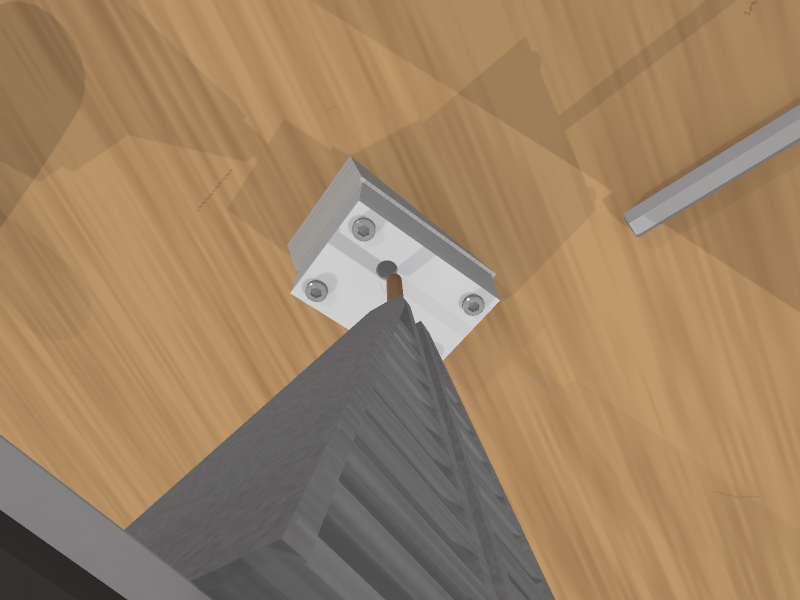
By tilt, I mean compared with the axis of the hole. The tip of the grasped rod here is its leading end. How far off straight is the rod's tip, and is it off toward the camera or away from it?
6.1°, away from the camera
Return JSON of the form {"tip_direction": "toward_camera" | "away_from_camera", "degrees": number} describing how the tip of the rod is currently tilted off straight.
{"tip_direction": "away_from_camera", "degrees": 6.1}
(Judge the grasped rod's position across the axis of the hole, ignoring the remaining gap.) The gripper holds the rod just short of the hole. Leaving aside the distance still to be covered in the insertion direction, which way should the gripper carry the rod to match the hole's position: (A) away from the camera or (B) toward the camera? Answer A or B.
B
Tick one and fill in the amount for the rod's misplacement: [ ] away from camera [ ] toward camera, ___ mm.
Away from camera, 2.3 mm
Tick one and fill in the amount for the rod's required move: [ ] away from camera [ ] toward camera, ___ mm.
Toward camera, 2.3 mm
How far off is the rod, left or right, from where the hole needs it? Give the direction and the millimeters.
2.0 mm right
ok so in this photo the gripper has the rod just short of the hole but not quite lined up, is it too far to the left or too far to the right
too far to the right
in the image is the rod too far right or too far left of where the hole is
too far right
